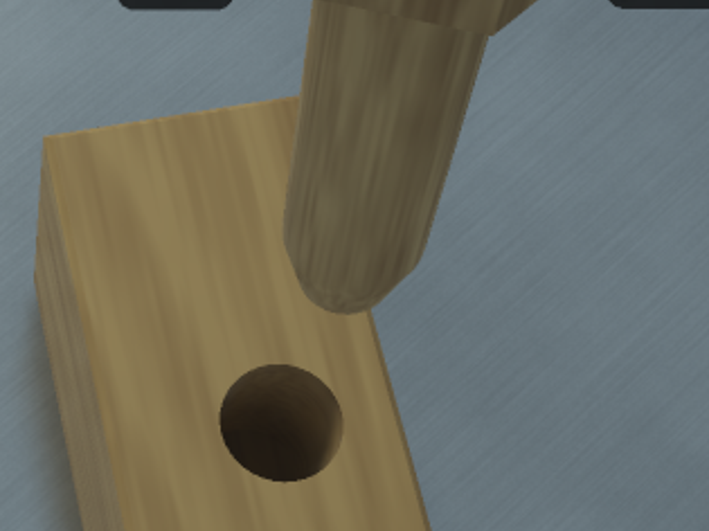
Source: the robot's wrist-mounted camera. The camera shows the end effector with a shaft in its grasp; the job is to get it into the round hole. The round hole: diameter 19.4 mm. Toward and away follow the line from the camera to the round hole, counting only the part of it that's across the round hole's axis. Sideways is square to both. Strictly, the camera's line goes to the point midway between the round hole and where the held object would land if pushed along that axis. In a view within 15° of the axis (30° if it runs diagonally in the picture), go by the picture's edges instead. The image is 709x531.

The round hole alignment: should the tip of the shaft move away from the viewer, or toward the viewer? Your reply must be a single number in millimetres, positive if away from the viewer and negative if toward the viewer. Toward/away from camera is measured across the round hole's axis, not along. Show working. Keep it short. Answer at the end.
Bottom at (344, 274), round hole at (281, 422)
Gap along the axis ≈ 63.0 mm
Pushed straight in, it lands at (256, 427)
Its miss has a component of 16.6 px toward the viewer
Scale that way ≈ 6.01 px/mm
Offset = 16.6 / 6.01 = 2.8 mm
Final answer: +2.8
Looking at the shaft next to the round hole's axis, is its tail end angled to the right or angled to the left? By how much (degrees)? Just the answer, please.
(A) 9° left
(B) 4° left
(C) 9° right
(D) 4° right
A
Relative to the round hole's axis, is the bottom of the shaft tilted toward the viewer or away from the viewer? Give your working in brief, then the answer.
Bottom at (344, 274)
30 mm back along its center line: (377, 123)
If it were straight, that would be at (410, 158)
The difference has a component of 17.7 px away from the viewer
At about 8.95 px/mm, that's 17.7 / 8.95 = 2.0 mm
Its tail end leans asin(2.0 / 30) = 4° that way, so its bottom points toward the viewer
Final answer: Toward
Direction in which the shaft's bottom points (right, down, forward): [0.11, 0.45, 0.89]
